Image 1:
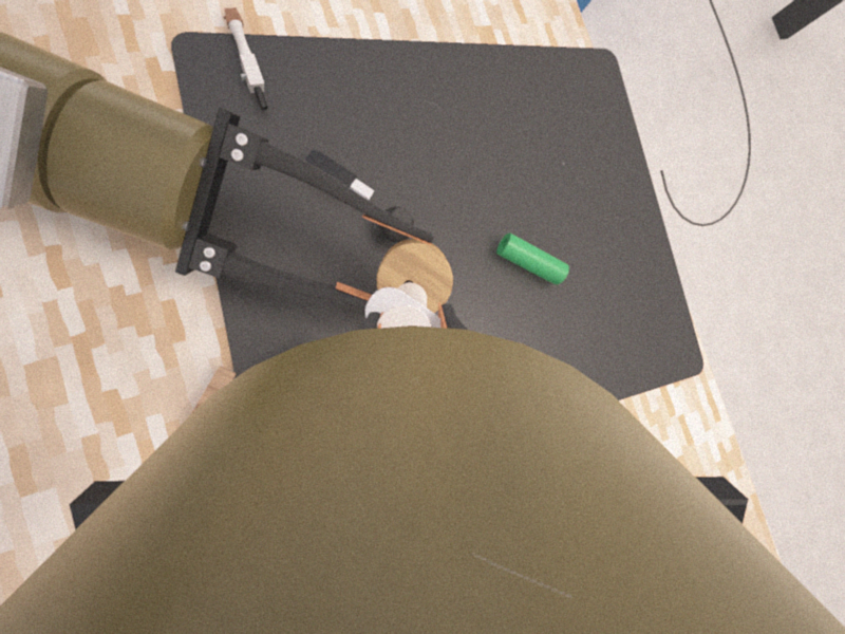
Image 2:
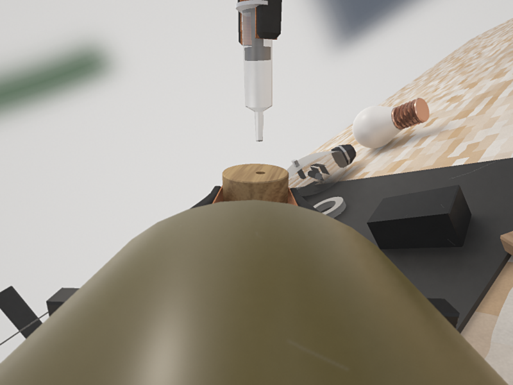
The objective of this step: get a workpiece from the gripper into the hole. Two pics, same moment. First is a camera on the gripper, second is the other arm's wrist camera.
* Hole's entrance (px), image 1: (408, 285)
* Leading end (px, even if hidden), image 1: (411, 292)
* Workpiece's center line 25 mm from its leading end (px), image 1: (409, 301)
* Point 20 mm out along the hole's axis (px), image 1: (408, 292)
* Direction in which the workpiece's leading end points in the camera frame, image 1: [0.02, -0.23, 0.97]
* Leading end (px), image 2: (259, 140)
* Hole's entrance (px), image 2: (260, 172)
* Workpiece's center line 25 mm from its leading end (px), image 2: (258, 97)
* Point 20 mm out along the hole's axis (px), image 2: (260, 141)
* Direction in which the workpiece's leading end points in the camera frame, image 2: [0.03, 0.92, 0.40]
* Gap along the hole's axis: 19.9 mm
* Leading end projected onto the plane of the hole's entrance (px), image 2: (259, 172)
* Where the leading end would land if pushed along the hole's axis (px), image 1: (411, 284)

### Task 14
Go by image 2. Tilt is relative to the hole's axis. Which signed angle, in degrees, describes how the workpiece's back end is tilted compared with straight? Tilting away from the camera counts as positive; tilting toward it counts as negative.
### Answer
-2.6°

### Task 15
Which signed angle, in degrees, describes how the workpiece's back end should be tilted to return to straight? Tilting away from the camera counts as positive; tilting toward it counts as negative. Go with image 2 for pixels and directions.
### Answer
+2.6°

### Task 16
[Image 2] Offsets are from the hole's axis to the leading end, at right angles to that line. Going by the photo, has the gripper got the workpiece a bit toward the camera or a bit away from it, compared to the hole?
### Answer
A bit away from the camera, 1.4 mm.

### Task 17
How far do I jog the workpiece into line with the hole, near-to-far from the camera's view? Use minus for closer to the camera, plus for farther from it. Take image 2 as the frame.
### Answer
-1.4 mm

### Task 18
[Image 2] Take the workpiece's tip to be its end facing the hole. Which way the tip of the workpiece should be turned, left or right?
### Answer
It should be turned to the left.
